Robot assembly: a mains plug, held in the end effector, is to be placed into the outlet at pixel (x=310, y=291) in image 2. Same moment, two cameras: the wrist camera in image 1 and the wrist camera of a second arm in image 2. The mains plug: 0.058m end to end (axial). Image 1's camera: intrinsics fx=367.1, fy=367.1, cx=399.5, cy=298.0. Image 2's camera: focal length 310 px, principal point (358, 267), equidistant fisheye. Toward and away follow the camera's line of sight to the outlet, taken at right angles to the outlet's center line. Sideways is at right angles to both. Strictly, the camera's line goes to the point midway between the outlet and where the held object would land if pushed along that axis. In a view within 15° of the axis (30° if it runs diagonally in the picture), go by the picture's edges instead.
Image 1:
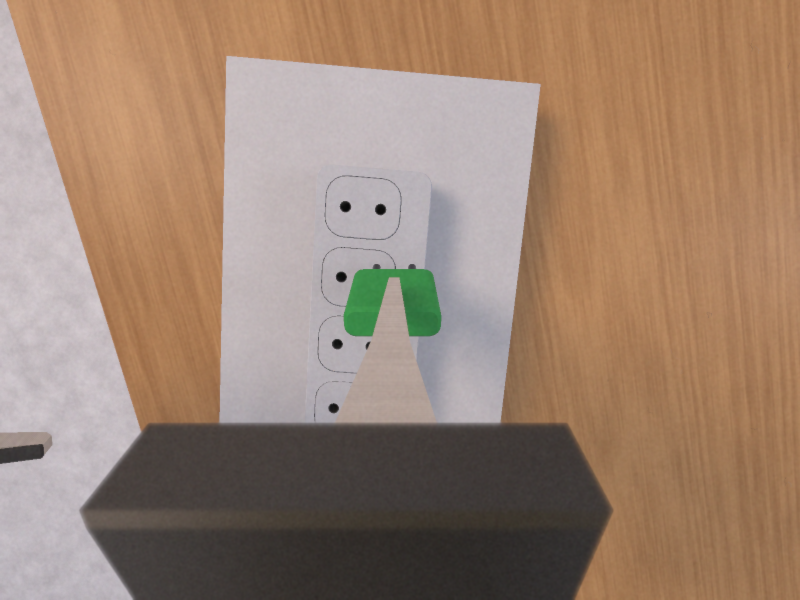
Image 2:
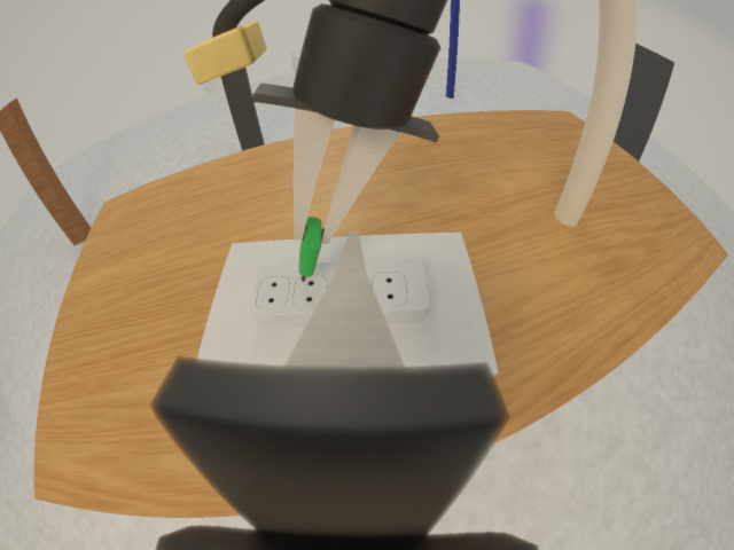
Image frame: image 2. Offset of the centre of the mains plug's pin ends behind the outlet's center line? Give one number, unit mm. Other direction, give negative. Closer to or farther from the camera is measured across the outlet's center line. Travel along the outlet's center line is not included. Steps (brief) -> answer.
Leading end at (303, 272), outlet at (310, 291)
Gap along the axis ≈ 5.1 mm
Pushed straight in, it lands at (304, 275)
Its miss has a component of 16.5 px away from the viewer
Scale that way ≈ 0.79 px/mm
Offset = 16.5 / 0.79 = 20.9 mm
Final answer: 20.9
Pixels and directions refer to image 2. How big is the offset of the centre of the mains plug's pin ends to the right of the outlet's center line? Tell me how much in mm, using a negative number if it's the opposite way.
-0.9
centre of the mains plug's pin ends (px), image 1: (394, 267)
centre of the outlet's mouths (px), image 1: (358, 278)
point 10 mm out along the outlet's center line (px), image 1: (356, 279)
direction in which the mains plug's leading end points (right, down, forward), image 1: [0.00, -0.46, 0.89]
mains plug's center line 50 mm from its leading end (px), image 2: (312, 237)
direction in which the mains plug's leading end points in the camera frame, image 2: [-0.29, 0.63, 0.72]
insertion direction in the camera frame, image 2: [0.06, 0.64, 0.77]
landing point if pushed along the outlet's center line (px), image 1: (394, 266)
